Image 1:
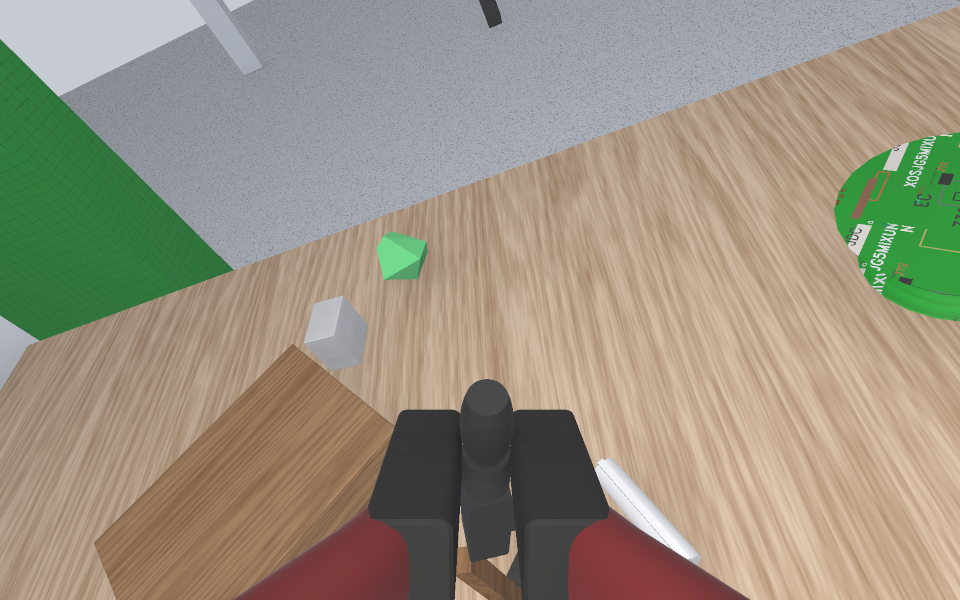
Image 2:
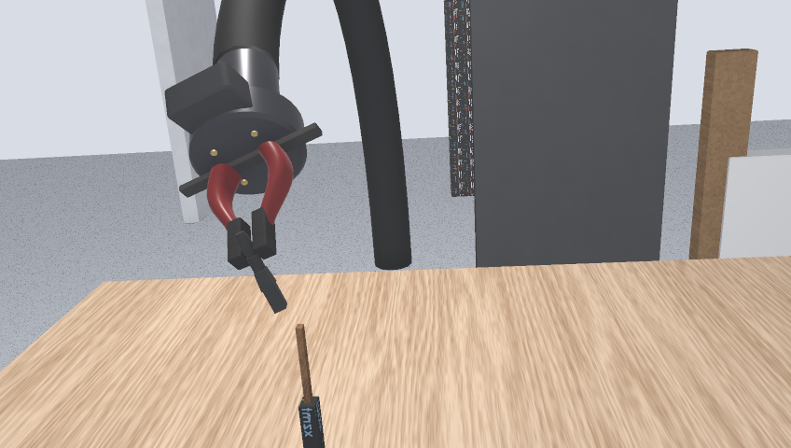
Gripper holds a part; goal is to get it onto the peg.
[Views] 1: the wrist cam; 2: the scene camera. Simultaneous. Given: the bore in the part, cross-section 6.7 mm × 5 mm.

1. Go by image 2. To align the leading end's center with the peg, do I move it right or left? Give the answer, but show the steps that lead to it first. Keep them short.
Leading end at (281, 308), peg at (299, 326)
Gap along the axis ≈ 13.1 mm
Pushed straight on, it lands at (283, 326)
Its miss has a component of 15.9 px left
Scale that way ≈ 1.52 px/mm
Offset = 15.9 / 1.52 = 10.5 mm
Final answer: right
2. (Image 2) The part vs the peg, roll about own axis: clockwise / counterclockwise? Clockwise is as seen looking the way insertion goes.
counterclockwise
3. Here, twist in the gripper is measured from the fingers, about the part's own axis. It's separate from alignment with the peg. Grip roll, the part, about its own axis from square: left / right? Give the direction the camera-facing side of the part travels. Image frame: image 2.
right
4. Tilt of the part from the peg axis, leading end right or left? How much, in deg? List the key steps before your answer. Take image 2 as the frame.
Leading end at (281, 308)
50 mm back along its center line: (245, 243)
If it were straight, that would be at (271, 237)
The difference has a component of 27.7 px left
At about 1.6 px/mm, that's 27.7 / 1.6 = 17.3 mm
Its rear end leans asin(17.3 / 50) = 20° that way, so its leading end points right
Final answer: right, 20 deg
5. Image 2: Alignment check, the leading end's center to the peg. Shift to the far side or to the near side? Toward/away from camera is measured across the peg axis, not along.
near side
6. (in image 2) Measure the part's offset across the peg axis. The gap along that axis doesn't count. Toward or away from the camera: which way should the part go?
Toward the camera
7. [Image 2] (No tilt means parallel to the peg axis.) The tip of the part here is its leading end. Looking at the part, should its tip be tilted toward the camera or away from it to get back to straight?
away
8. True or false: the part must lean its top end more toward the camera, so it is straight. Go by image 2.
True
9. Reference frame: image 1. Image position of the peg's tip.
(462, 559)
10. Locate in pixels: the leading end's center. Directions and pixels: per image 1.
(484, 534)
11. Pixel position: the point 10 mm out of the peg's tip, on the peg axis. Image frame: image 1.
(445, 546)
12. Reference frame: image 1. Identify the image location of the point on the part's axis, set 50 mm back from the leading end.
(486, 422)
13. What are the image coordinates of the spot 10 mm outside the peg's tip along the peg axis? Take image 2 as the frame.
(297, 312)
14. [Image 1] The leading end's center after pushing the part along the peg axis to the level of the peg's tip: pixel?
(504, 553)
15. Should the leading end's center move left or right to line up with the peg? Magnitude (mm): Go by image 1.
left, 10.9 mm
